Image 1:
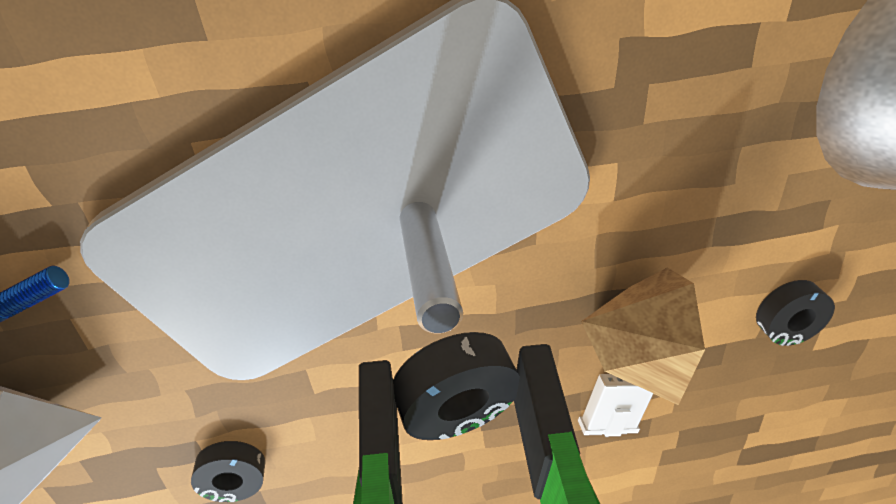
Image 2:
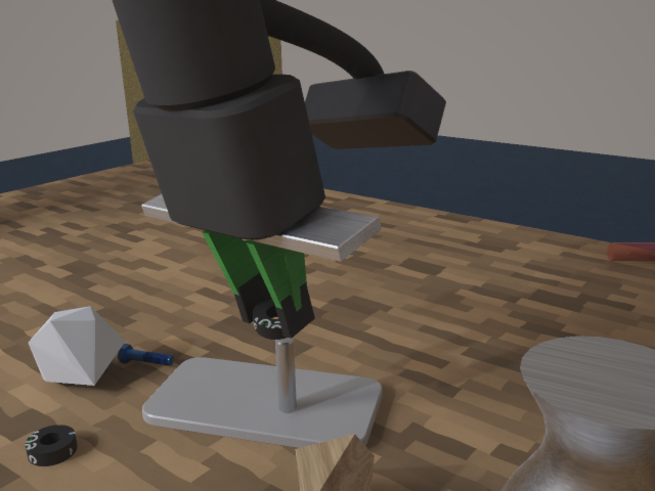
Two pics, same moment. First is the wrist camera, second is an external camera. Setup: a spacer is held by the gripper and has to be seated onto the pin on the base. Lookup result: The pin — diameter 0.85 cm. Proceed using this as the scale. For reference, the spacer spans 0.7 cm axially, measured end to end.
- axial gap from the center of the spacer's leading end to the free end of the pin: 9.0 mm
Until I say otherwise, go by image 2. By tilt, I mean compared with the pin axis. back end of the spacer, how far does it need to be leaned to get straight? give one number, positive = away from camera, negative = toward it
+16°
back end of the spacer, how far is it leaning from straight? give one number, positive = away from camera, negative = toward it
-16°
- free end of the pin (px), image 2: [284, 339]
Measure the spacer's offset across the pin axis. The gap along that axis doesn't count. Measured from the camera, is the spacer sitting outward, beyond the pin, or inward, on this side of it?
Inward
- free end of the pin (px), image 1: [440, 318]
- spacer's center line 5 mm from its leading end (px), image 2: [276, 315]
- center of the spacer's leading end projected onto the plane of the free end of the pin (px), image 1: [441, 334]
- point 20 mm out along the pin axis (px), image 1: [460, 404]
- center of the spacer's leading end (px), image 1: [448, 370]
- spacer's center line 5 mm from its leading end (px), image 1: [459, 394]
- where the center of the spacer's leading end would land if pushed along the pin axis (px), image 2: [278, 342]
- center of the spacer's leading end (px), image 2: [277, 323]
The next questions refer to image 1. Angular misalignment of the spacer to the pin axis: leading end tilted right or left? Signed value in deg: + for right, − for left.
-9
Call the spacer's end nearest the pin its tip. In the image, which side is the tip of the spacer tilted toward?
Left
